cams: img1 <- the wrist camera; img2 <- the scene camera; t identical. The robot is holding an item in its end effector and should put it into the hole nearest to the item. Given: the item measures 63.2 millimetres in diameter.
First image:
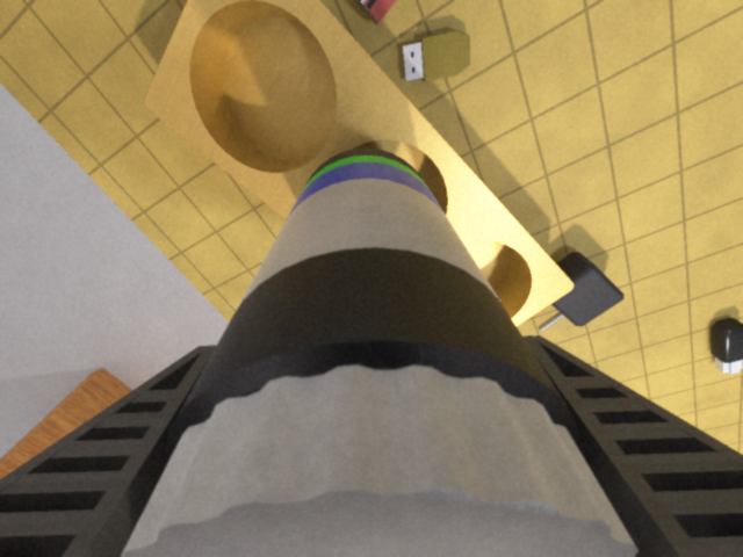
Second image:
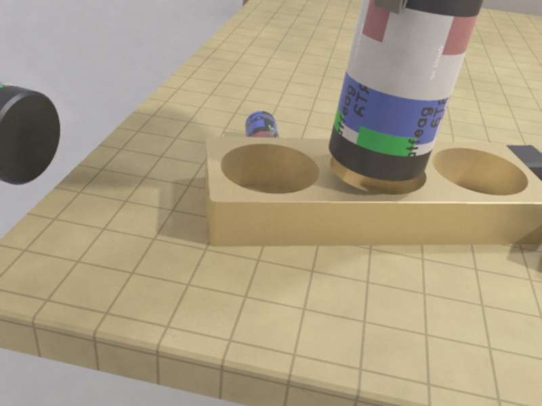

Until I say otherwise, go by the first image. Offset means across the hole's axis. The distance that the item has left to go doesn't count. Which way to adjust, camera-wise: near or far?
Near.
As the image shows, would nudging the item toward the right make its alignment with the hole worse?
No
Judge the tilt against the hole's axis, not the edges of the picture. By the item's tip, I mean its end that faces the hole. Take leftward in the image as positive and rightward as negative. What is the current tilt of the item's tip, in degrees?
4°
